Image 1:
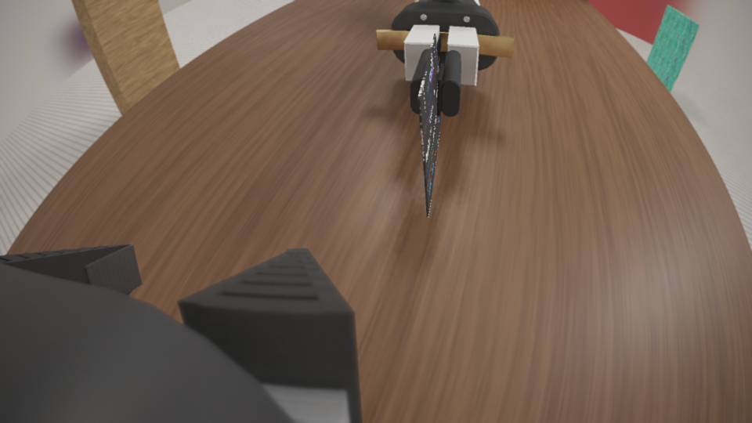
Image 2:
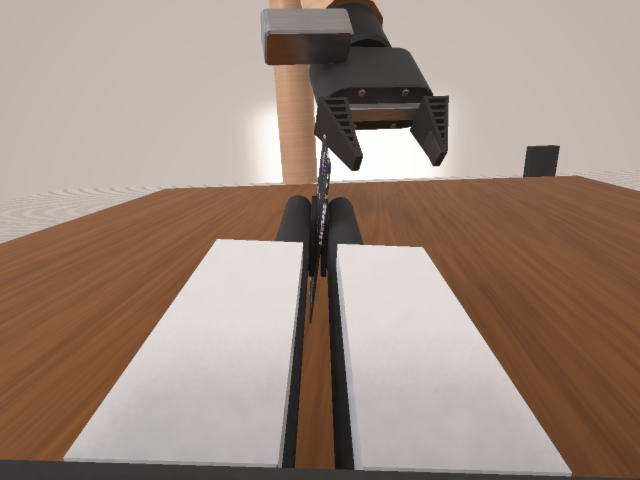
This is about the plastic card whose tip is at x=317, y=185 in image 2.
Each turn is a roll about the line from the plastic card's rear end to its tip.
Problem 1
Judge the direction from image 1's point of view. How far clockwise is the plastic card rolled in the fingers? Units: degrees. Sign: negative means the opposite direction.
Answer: -4
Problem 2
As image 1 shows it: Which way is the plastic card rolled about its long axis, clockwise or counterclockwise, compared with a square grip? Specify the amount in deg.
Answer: counterclockwise, 4°
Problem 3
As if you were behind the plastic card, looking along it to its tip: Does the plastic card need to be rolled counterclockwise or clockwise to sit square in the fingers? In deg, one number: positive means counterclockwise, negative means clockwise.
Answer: +4
